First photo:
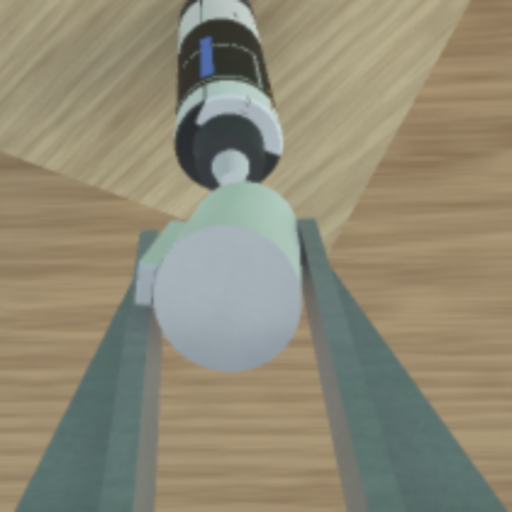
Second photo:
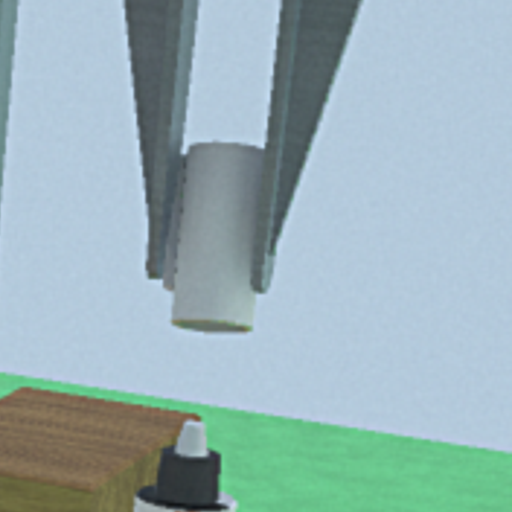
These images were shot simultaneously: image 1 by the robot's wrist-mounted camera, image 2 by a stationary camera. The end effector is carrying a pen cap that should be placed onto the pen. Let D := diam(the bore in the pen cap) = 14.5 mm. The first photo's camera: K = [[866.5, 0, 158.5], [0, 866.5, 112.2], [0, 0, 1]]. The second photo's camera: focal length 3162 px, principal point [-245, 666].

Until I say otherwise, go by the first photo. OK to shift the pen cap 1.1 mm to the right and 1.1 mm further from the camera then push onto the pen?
Not yet. That move goes the wrong way. Tilt the pen cap's tail end 5° to the right and 20° further from the camera, pivoting on its leading end. Move the pen cap 1.1 mm to the left and 1.1 mm further from the camera. Then push it straight on.
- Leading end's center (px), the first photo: [244, 235]
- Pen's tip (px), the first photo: [232, 182]
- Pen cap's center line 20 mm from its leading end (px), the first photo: [236, 264]
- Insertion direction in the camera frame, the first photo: [0.03, -0.38, 0.92]
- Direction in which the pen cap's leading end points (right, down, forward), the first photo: [0.15, -0.06, 0.99]
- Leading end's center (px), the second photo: [211, 326]
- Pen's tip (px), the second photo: [194, 423]
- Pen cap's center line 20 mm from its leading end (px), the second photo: [220, 232]
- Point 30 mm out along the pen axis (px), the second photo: [210, 283]
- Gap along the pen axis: 20.7 mm
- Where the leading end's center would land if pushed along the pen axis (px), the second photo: [200, 423]
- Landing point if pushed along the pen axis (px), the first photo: [237, 176]
